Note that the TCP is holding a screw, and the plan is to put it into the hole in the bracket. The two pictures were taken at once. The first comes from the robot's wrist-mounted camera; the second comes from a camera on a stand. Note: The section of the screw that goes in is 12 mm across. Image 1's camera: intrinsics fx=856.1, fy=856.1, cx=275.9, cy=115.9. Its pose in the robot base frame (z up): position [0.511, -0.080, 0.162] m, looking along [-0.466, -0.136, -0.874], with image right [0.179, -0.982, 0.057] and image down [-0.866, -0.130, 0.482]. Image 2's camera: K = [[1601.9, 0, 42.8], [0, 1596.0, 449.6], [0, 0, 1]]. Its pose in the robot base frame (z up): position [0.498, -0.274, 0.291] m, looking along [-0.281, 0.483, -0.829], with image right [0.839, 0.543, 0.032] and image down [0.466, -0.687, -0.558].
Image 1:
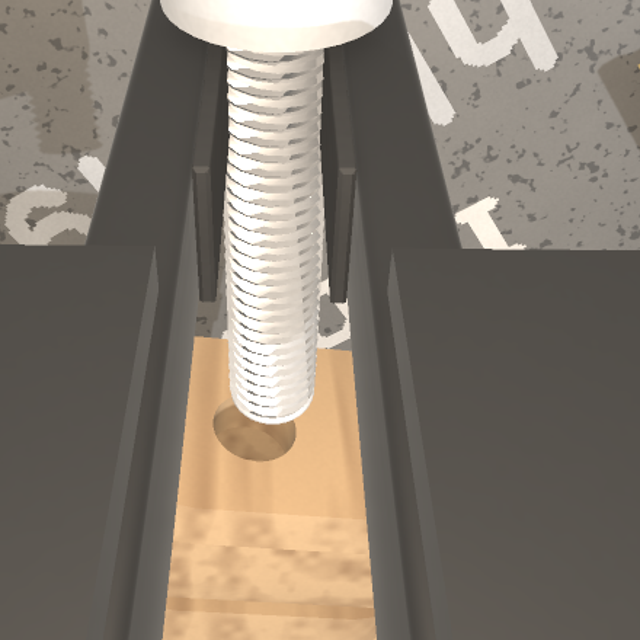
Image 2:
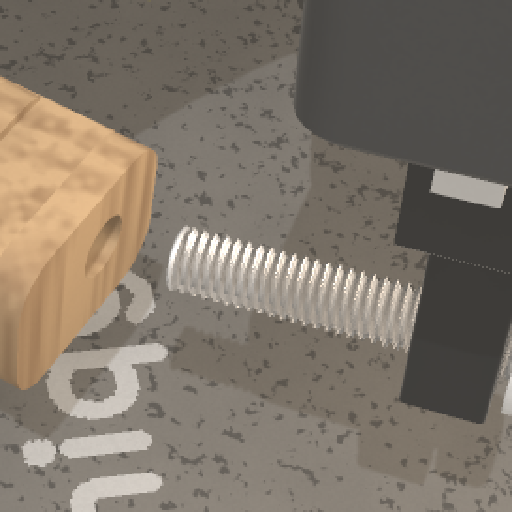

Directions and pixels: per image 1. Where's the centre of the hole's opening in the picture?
[254, 426]
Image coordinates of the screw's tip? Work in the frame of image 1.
[272, 389]
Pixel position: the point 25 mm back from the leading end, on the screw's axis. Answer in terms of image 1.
[273, 258]
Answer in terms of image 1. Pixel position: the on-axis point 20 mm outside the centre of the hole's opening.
[278, 328]
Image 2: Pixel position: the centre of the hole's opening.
[103, 247]
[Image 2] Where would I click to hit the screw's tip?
[176, 257]
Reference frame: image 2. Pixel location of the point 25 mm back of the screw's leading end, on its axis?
[313, 293]
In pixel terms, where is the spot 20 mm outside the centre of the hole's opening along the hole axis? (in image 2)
[198, 294]
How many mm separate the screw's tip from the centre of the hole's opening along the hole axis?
14.6 mm
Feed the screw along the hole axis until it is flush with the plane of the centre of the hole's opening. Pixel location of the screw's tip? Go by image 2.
[106, 222]
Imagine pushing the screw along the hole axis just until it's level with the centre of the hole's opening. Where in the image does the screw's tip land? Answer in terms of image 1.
[254, 461]
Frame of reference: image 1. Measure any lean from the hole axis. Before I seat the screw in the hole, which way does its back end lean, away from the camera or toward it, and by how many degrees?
Toward the camera, by 8 degrees.
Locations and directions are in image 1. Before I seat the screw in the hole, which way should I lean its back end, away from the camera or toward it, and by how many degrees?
Away from the camera, by 8 degrees.
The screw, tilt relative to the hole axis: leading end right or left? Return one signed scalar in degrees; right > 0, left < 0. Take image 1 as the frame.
+9
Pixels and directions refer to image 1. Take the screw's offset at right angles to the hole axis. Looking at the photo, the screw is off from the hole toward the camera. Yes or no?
Yes
